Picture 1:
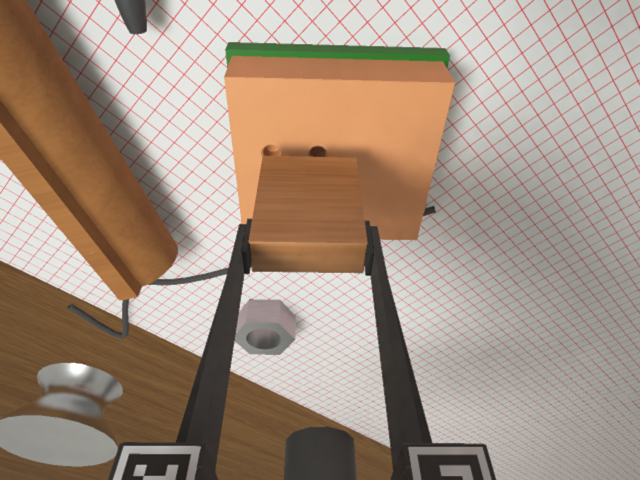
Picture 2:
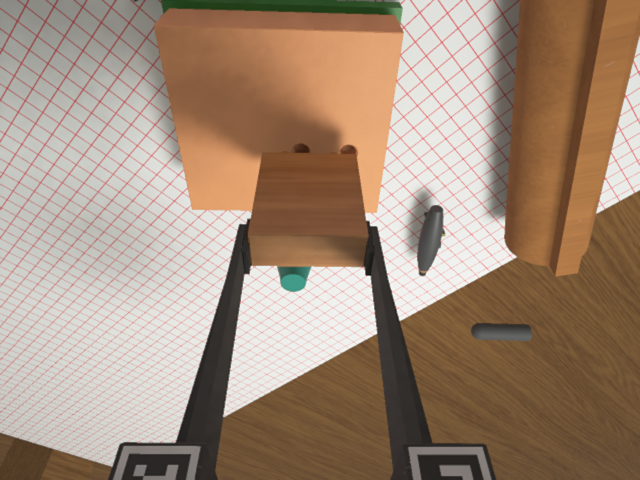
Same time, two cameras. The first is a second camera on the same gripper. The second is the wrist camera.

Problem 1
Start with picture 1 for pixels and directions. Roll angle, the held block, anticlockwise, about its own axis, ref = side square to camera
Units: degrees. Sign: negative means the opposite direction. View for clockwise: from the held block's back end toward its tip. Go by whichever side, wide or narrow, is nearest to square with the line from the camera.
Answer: 0
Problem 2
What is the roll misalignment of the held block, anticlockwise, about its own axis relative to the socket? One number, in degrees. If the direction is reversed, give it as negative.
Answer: 0
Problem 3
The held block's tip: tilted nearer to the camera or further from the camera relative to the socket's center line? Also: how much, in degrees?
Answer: 1° nearer
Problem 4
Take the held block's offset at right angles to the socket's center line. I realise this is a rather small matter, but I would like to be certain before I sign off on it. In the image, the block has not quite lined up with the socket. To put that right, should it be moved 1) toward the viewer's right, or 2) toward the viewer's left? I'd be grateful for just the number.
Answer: 2
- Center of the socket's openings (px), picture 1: [294, 154]
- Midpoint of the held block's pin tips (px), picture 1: [309, 160]
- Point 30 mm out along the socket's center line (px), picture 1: [291, 194]
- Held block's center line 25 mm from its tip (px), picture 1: [309, 195]
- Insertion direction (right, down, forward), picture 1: [-0.01, -0.67, 0.74]
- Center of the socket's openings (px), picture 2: [324, 152]
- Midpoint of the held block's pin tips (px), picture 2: [309, 158]
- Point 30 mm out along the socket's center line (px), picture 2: [326, 192]
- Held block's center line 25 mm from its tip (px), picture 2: [309, 191]
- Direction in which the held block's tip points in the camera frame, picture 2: [-0.01, -0.66, 0.75]
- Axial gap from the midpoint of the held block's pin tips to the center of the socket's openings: 5.1 mm
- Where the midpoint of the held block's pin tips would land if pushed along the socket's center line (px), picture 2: [309, 152]
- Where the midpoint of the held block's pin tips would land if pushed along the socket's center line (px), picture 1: [309, 154]
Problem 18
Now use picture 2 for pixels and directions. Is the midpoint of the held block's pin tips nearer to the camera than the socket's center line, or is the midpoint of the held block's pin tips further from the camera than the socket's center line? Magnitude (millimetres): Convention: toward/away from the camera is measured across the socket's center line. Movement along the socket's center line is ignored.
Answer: 0.3 mm nearer
